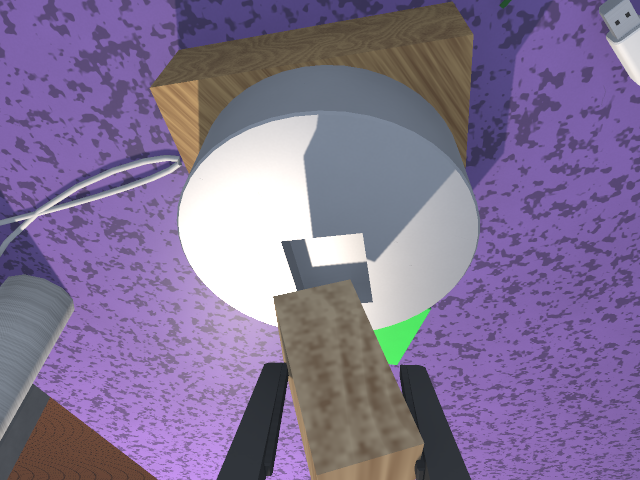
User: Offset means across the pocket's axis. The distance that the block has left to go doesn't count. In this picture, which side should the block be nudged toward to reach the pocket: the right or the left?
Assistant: It should be nudged toward the right.

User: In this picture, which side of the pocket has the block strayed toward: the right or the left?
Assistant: It has strayed toward the left.

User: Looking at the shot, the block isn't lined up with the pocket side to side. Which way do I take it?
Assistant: Right

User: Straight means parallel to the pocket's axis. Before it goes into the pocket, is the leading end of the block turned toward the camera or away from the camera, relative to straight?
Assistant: away

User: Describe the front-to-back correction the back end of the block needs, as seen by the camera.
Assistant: Leaning away from the camera

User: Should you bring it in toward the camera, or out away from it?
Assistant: In toward the camera

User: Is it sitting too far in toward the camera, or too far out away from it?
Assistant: Too far out away from it

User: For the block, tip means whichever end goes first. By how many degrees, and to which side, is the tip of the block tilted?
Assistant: 17° to the left

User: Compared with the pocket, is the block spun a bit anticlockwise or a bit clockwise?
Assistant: clockwise

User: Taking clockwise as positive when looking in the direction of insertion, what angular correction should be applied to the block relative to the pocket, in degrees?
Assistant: -8°

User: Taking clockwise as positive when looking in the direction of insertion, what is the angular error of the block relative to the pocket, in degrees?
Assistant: 8°
